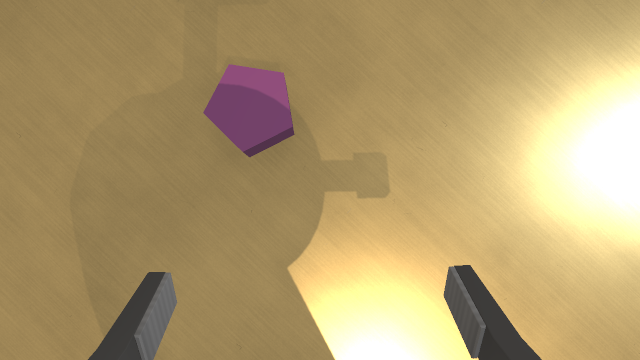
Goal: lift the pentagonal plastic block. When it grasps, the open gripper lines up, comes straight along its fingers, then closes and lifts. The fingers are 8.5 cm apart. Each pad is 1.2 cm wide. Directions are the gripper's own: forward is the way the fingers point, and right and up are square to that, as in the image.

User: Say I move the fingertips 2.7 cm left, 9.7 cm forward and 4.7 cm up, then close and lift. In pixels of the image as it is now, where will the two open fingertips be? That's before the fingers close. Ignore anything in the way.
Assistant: [164, 74] and [340, 72]

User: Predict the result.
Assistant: It's held firmly, and lifts cleanly.

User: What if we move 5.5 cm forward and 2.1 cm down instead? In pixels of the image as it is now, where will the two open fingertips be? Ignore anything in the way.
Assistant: [218, 240] and [401, 236]

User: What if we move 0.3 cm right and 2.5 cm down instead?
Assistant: [197, 344] and [444, 337]

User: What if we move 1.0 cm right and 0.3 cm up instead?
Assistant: [204, 279] and [477, 272]

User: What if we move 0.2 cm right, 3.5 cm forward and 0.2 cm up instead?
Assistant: [206, 221] and [422, 217]

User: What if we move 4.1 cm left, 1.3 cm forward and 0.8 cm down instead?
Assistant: [71, 282] and [315, 277]
